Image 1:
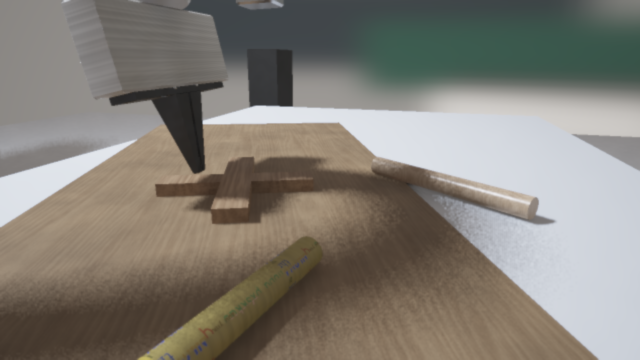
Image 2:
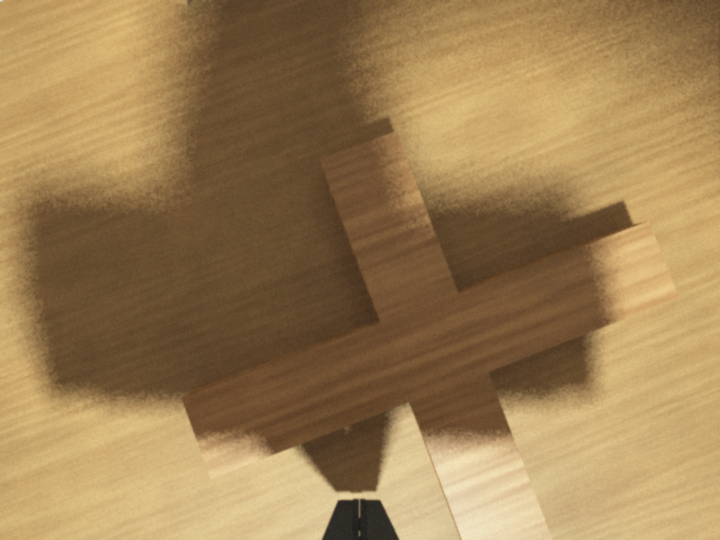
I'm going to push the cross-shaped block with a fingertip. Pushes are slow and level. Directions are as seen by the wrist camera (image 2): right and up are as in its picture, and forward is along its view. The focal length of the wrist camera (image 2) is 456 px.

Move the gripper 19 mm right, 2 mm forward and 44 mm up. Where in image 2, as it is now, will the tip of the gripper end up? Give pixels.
[425, 352]

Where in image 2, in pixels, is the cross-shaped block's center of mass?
[431, 344]

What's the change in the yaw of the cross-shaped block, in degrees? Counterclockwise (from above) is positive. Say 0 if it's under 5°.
0
